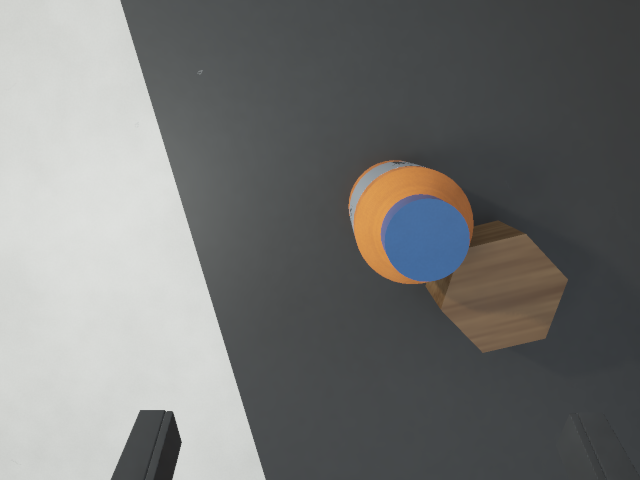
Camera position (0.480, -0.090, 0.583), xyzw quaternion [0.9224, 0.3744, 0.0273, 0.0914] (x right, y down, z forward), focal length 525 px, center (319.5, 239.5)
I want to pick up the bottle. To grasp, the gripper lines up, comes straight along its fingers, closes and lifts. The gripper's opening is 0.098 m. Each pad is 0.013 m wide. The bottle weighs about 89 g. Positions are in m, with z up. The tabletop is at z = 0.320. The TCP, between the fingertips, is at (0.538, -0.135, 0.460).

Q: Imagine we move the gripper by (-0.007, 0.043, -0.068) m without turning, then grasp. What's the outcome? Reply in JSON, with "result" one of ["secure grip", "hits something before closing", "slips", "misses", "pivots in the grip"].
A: {"result": "secure grip"}
